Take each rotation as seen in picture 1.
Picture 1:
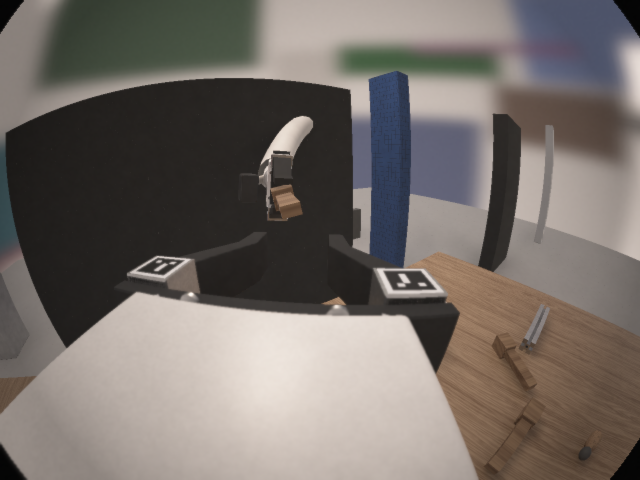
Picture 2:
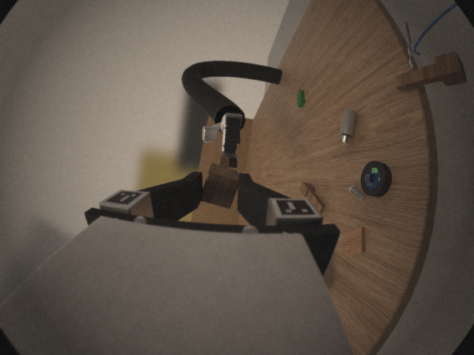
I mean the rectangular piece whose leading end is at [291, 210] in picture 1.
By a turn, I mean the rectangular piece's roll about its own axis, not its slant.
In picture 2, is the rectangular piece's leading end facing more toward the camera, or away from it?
Away

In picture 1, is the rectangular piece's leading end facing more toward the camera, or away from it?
Toward

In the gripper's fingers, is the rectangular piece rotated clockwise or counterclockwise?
Counterclockwise

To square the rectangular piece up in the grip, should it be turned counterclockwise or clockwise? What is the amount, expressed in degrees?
Clockwise, 17.4°
